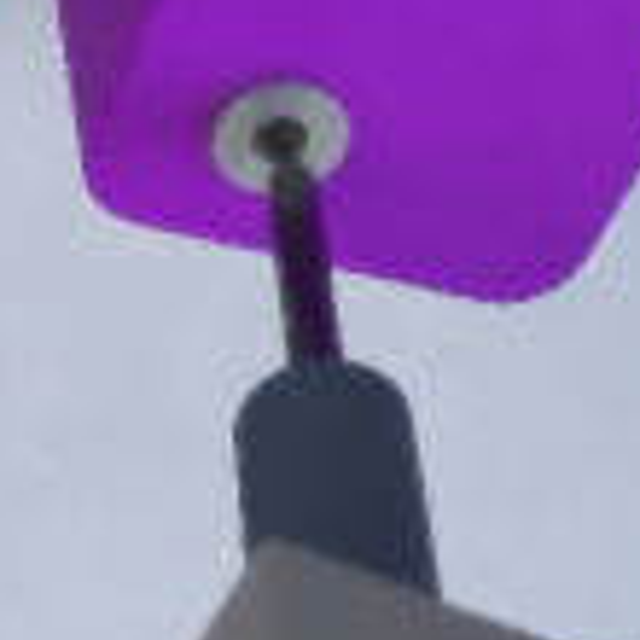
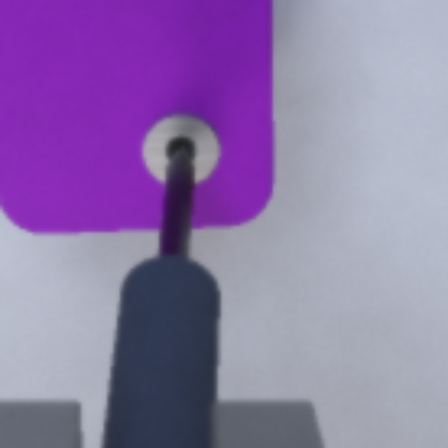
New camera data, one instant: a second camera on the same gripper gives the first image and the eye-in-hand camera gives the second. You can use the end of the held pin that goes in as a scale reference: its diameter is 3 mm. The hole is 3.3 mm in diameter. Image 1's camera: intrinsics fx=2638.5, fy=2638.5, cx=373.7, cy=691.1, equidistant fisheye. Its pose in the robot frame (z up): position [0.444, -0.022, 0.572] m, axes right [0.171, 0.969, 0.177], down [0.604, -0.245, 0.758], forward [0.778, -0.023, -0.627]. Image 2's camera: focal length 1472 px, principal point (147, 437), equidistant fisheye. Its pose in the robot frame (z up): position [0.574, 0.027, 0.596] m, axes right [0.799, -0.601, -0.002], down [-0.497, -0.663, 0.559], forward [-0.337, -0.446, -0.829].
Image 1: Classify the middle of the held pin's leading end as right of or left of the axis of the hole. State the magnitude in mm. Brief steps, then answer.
Tip at (287, 145), hole at (281, 139)
Gap along the axis ≈ 0.2 mm
Pushed straight in, it lands at (287, 143)
Its miss has a component of 5.2 px right
Scale that way ≈ 17.39 px/mm
Offset = 5.2 / 17.39 = 0.3 mm
Answer: right, 0.3 mm
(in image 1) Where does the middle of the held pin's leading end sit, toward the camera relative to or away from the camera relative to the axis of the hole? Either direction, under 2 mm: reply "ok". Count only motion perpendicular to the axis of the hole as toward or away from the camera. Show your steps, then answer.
Image 1: tip at (287, 145), hole at (281, 139)
Image 2: tip at (182, 147), hole at (181, 151)
Let g be the gap along the axis, d the offset away from image 1's camera, and s the offset to the right in image 1
s ≈ 0.3 mm
In image 1 it looks 0.4 mm out along the axis: 0.63 g + 0.78 d = 0.4
In image 2 it looks -0.3 mm out along the axis: 0.39 g - 0.51 d - 0.77 s = -0.3
Solving: g = 0.2 mm, d = 0.3 mm
Answer: ok
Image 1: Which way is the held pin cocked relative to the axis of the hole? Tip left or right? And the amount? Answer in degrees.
right, 4 deg
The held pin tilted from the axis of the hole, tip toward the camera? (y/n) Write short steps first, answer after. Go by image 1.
If it were straight, the held pin would be seen about 39° from end-on
It's seen about 32° from end-on
Its tail end leans 39 - 32 = 7° toward the camera, so its tip points away from the camera
Answer: no
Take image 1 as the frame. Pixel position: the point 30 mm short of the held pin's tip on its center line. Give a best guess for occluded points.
(328, 474)
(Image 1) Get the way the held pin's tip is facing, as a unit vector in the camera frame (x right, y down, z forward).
[-0.09, -0.69, 0.71]
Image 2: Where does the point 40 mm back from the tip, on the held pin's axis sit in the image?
(162, 393)
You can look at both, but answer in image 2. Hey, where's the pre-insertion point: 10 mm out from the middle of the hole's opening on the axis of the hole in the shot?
(182, 190)
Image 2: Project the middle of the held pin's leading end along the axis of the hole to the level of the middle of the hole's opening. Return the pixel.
(182, 147)
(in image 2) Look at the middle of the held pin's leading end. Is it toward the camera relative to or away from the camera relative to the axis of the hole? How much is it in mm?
toward, 0.4 mm
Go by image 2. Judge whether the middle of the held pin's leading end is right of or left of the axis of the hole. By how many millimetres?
right, 0.1 mm
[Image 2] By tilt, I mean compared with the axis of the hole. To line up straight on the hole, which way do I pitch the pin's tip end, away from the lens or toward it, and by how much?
Away from the lens, 7°
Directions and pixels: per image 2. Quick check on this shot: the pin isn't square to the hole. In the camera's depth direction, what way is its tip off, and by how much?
Toward the camera, 7°
